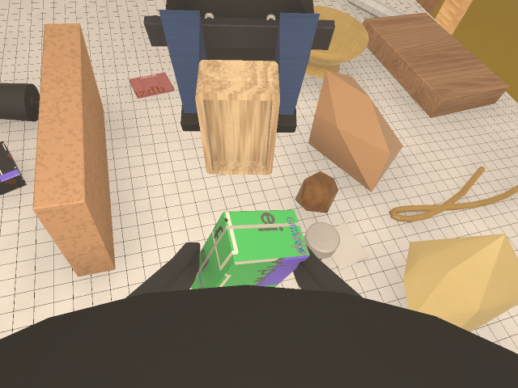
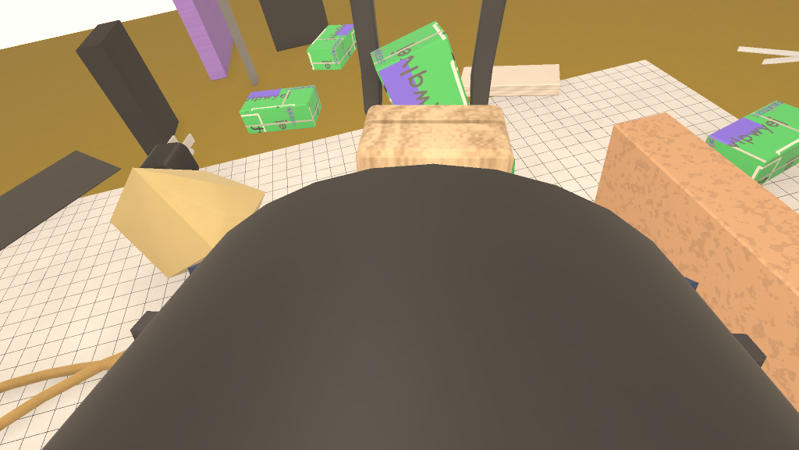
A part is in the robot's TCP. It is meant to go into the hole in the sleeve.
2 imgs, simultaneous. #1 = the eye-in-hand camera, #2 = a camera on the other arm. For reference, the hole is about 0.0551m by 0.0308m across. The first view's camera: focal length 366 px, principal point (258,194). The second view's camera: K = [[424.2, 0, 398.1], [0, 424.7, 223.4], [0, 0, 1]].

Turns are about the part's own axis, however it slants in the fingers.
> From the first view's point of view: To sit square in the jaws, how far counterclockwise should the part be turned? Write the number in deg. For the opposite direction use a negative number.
20
